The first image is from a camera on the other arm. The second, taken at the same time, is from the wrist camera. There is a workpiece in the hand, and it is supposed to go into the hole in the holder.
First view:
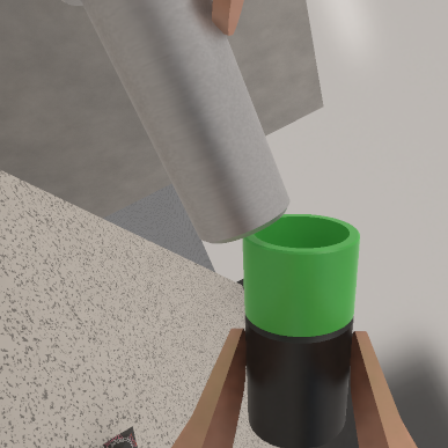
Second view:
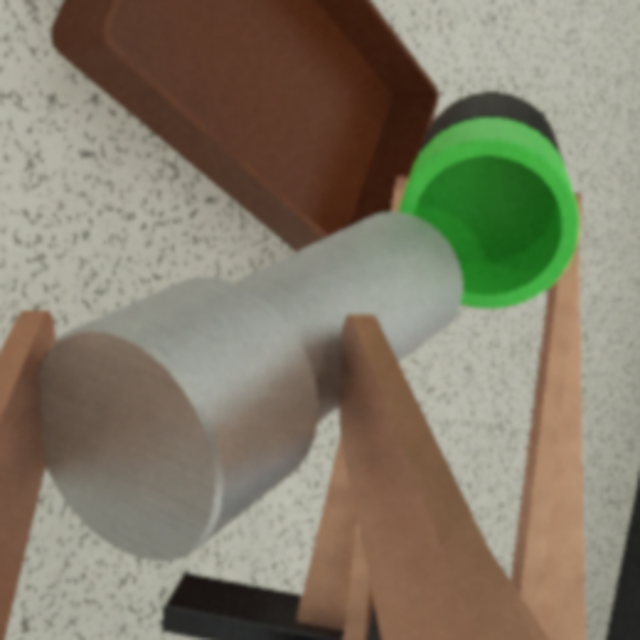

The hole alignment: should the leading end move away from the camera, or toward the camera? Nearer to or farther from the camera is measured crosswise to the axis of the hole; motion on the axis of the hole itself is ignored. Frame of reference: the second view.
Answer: Toward

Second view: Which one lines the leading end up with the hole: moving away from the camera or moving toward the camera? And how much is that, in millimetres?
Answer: 8.3 mm toward

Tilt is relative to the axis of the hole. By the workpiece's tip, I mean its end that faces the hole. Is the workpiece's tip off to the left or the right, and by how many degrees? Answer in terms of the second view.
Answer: The right, 21°

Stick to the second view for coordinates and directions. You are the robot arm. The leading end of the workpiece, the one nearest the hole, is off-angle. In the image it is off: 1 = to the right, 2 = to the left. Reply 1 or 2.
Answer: 1

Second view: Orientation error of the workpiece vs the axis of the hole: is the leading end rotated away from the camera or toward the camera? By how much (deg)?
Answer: 3° toward

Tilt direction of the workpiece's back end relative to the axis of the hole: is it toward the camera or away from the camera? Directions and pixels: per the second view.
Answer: Away
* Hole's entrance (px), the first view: [301, 230]
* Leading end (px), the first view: [246, 222]
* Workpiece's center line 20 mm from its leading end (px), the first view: [204, 126]
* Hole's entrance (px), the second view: [486, 226]
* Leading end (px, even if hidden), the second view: [403, 275]
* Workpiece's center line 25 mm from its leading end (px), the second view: [315, 327]
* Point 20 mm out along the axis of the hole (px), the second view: [484, 266]
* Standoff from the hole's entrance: 4.1 mm
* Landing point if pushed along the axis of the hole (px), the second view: [405, 267]
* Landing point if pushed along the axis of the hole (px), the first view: [247, 241]
